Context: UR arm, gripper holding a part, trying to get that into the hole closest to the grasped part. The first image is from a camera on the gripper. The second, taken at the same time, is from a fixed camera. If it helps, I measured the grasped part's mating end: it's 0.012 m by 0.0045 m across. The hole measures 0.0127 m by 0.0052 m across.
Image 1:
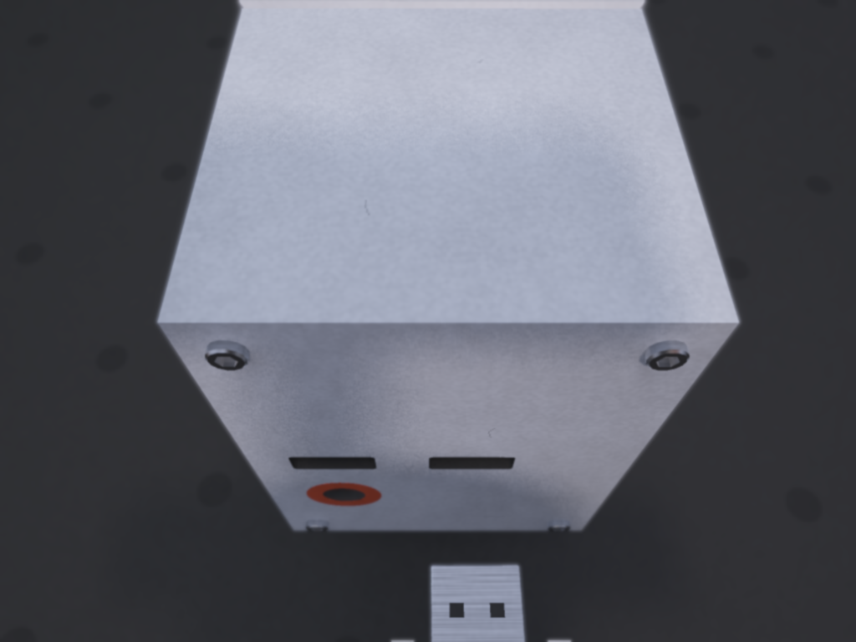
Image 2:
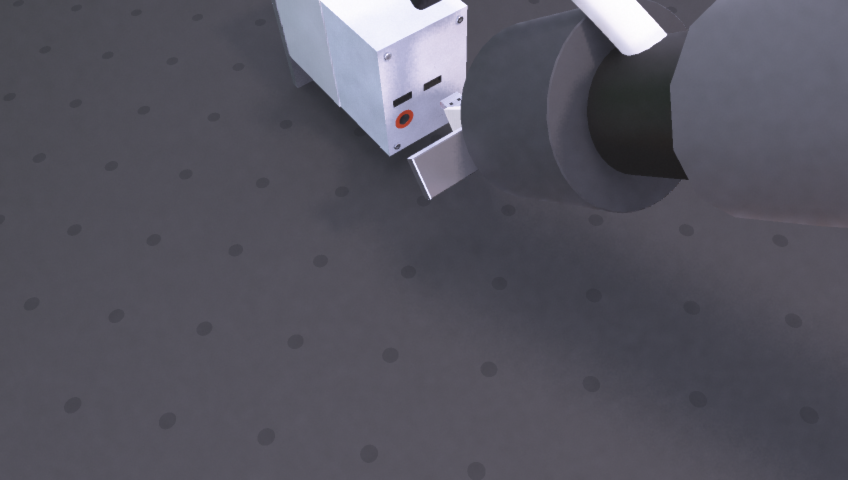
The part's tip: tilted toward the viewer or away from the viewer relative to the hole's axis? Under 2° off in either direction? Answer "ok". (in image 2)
ok
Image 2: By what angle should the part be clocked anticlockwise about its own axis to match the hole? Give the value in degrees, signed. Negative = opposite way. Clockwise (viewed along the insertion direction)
0
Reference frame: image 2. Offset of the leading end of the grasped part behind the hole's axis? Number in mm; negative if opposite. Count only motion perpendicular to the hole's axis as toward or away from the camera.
1
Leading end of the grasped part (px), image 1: [474, 567]
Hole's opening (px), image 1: [471, 463]
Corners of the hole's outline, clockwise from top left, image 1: [428, 457], [516, 457], [512, 469], [428, 469]
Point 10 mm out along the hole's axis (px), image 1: [474, 531]
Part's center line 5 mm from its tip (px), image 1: [475, 607]
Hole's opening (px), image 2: [432, 83]
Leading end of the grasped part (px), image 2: [448, 99]
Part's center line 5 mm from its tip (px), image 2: [454, 104]
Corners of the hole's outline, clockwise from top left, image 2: [423, 84], [441, 74], [441, 81], [423, 91]
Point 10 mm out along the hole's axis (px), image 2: [443, 92]
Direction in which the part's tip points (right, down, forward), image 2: [-0.60, -0.64, 0.47]
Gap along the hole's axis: 15 mm
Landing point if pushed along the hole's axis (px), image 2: [432, 84]
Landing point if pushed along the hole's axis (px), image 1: [470, 466]
